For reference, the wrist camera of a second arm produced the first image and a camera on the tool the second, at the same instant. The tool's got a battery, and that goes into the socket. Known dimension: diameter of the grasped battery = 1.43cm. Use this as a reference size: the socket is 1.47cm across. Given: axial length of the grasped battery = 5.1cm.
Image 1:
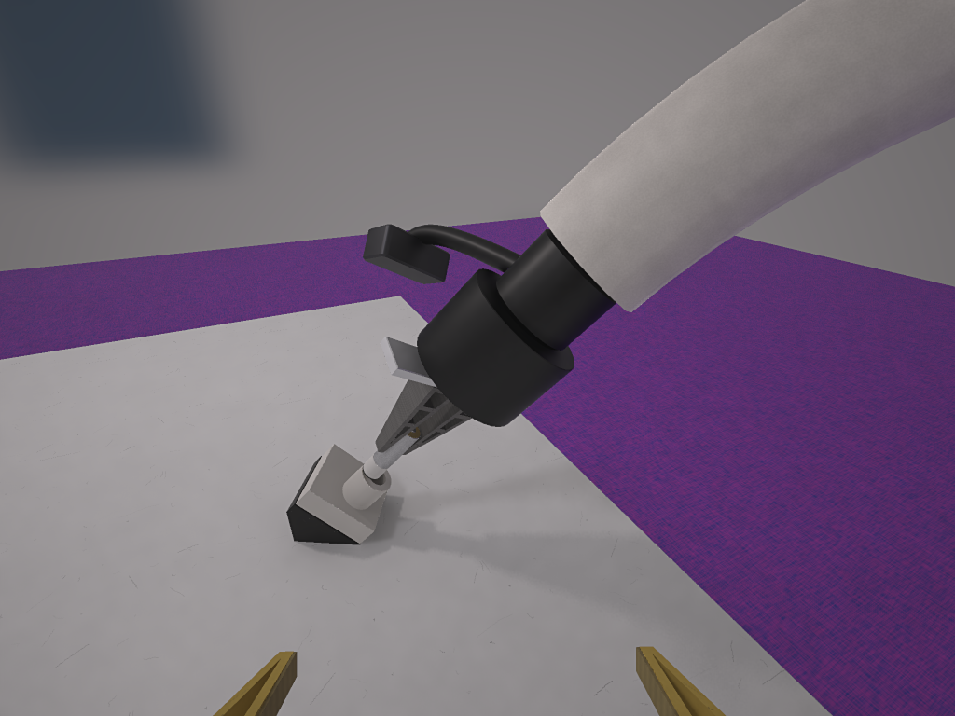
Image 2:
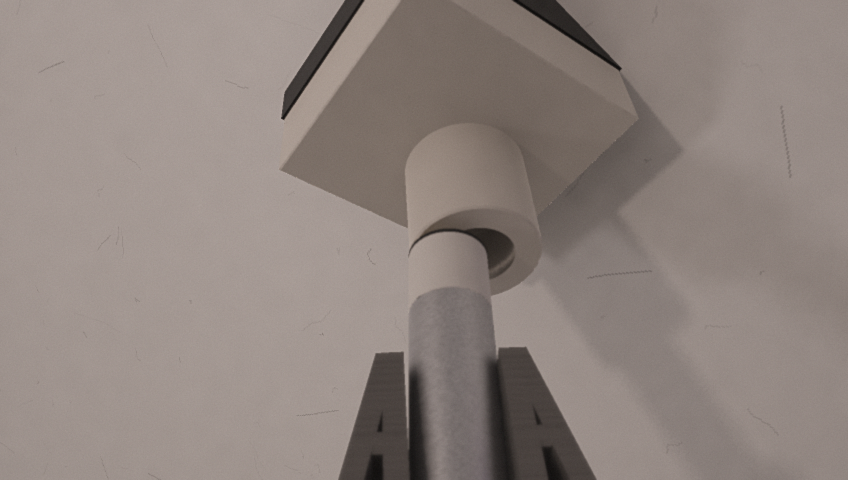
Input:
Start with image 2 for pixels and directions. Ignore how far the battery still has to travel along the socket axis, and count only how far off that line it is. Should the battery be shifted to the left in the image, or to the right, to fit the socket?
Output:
It should be shifted to the right.
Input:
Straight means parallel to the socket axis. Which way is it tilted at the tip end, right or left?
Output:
right
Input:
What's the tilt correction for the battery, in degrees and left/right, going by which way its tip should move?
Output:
2° left
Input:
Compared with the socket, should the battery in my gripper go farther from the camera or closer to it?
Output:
It should go farther from the camera.
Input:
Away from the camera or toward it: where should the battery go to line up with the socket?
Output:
Away from it
